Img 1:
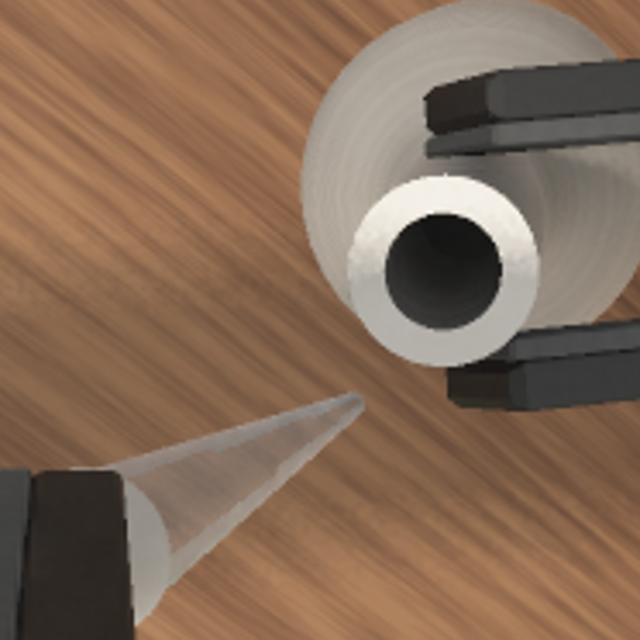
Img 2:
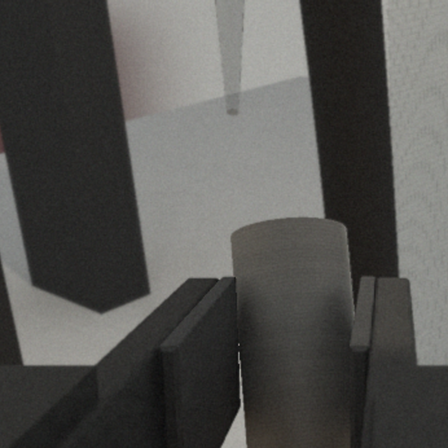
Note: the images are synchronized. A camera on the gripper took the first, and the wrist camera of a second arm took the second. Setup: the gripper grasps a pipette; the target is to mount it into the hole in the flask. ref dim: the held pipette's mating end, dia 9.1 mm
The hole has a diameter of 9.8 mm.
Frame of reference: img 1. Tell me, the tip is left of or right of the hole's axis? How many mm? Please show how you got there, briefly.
Tip at (353, 404), hole at (443, 271)
Gap along the axis ≈ 21.1 mm
Pushed straight in, it lands at (373, 363)
Its miss has a component of 67.2 px left
Scale that way ≈ 11.93 px/mm
Offset = 67.2 / 11.93 = 5.6 mm
Answer: Left, 5.6 mm
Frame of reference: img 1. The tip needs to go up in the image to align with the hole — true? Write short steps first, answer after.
Tip at (353, 404), hole at (443, 271)
Gap along the axis ≈ 21.1 mm
Pushed straight in, it lands at (373, 363)
Its miss has a component of 93.0 px down in the image
Scale that way ≈ 11.9 px/mm
Offset = 93.0 / 11.9 = 7.8 mm
Answer: Yes
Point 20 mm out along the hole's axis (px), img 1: (430, 302)
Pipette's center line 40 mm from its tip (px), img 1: (173, 505)
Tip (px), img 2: (232, 112)
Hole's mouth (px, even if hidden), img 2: (288, 234)
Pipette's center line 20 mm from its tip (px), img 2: (229, 2)
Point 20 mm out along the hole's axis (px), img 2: (276, 97)
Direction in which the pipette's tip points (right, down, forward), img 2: [0.08, 0.93, -0.37]
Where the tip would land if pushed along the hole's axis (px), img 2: (243, 250)
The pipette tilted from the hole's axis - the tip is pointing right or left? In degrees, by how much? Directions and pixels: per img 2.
Left, 2°
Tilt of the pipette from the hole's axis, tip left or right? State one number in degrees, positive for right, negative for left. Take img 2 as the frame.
-2
